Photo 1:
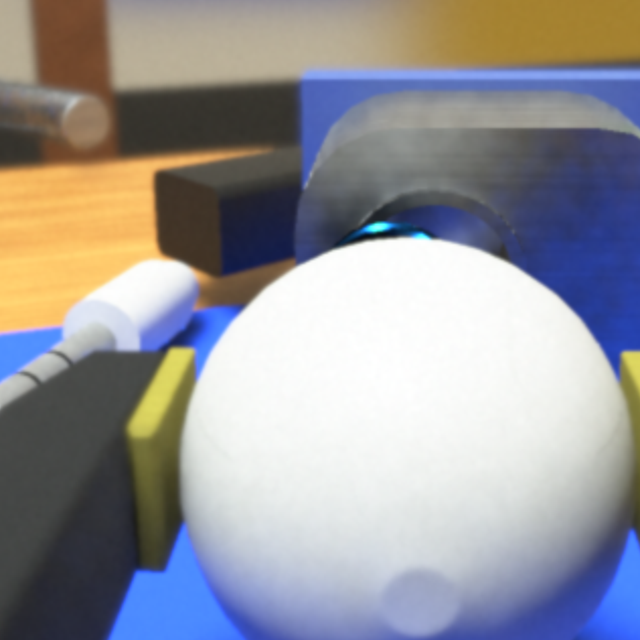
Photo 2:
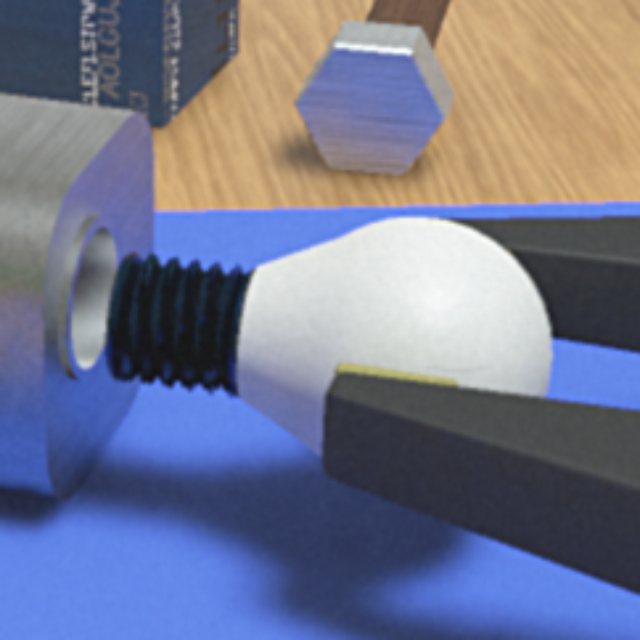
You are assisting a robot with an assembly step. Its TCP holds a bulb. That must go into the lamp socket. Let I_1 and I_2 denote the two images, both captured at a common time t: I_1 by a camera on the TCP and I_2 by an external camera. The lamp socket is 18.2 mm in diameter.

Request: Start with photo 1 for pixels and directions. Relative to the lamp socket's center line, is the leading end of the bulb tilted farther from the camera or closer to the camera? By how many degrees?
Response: closer, 1 degree

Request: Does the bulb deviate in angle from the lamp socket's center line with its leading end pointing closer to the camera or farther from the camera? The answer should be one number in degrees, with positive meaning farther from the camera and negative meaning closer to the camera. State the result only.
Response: -1

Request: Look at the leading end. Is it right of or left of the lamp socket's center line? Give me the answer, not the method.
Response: left

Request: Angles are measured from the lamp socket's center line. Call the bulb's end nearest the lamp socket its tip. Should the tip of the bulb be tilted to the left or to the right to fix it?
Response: The tip should be tilted to the right.

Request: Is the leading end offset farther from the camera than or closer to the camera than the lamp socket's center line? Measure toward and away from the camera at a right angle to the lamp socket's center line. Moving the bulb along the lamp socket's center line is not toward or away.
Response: closer

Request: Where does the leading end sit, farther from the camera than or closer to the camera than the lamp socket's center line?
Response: closer
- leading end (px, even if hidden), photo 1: [391, 292]
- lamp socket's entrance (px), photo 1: [433, 282]
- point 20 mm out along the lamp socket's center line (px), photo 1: [438, 350]
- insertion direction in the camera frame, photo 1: [0.03, -0.26, 0.97]
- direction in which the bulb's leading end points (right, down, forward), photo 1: [-0.02, -0.27, 0.96]
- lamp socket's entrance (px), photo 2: [94, 298]
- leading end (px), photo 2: [121, 315]
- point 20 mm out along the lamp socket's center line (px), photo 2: [244, 320]
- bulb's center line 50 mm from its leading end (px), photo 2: [514, 369]
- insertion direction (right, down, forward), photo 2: [-0.96, -0.16, 0.22]
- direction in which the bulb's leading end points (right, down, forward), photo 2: [-0.97, -0.15, 0.17]
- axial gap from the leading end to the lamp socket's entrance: 5 mm
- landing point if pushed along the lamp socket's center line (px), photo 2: [82, 309]
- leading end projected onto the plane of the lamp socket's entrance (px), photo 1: [391, 277]

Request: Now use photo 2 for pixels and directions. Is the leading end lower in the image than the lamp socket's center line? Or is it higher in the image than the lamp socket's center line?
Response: lower

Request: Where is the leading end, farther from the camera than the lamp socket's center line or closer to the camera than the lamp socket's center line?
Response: closer

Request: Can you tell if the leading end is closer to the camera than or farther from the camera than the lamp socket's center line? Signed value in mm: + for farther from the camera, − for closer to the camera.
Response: -4
